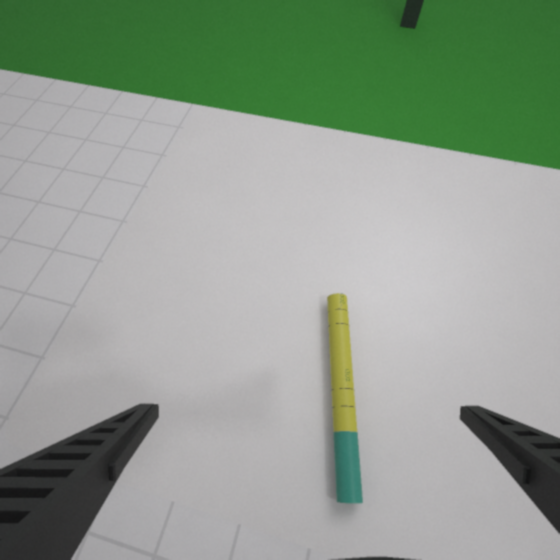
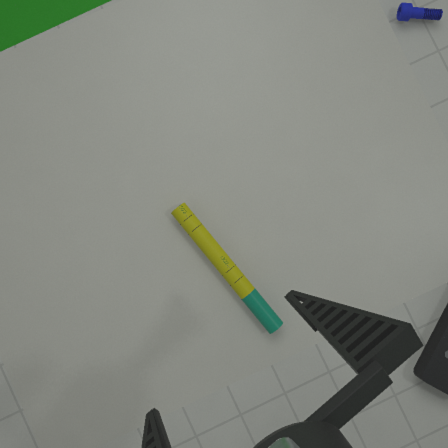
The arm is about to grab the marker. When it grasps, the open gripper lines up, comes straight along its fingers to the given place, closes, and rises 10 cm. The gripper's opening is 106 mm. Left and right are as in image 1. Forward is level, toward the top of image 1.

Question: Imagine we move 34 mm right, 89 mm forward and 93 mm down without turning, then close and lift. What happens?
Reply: The fingers miss it, and close on air.

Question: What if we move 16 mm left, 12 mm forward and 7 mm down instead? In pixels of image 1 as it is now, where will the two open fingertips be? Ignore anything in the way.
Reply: (128, 378) and (401, 380)

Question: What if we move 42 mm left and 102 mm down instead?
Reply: (141, 434) and (315, 435)
